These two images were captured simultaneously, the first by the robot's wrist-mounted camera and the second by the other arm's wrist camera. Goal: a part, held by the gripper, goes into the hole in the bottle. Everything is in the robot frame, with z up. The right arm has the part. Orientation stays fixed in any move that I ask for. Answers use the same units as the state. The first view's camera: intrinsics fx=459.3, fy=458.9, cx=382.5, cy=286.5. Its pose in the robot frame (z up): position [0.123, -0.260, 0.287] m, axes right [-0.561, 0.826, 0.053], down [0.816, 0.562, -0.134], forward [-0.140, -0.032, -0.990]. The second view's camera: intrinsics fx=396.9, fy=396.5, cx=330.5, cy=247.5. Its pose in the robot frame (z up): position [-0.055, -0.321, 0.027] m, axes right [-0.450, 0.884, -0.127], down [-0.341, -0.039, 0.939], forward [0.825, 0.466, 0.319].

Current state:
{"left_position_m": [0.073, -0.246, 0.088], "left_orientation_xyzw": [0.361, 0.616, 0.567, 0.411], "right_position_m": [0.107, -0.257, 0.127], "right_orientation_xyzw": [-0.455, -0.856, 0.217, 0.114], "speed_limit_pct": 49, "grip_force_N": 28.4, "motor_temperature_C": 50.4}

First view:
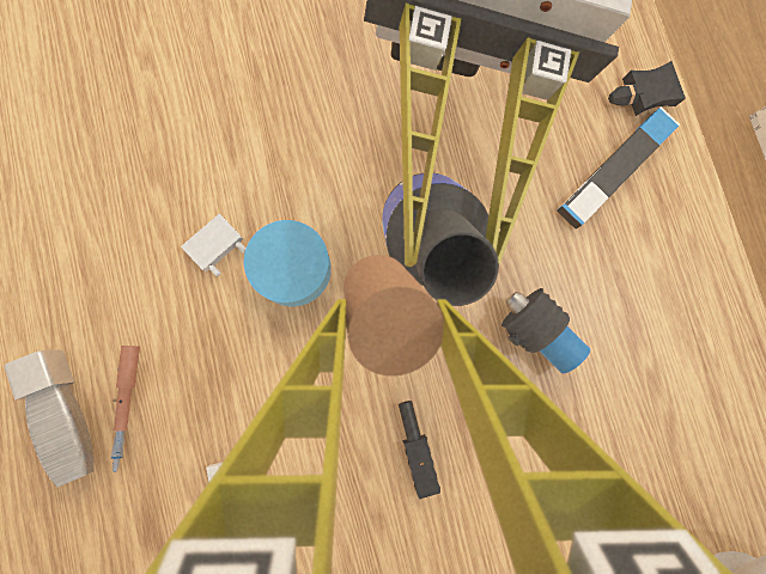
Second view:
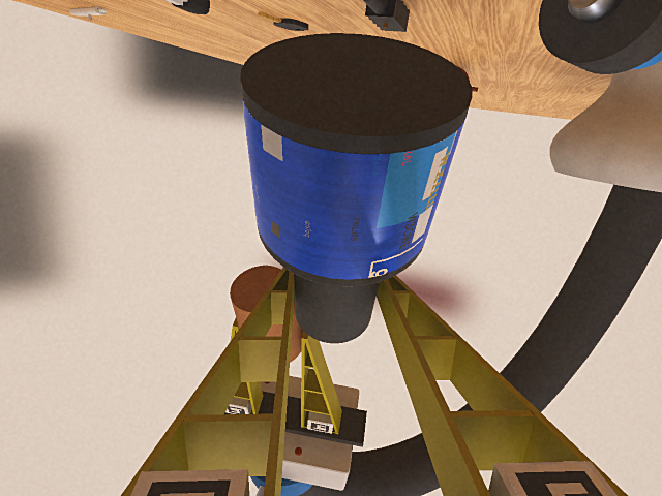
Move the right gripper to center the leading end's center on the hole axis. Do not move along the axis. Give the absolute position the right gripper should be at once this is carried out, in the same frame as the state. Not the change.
[0.083, -0.232, 0.130]
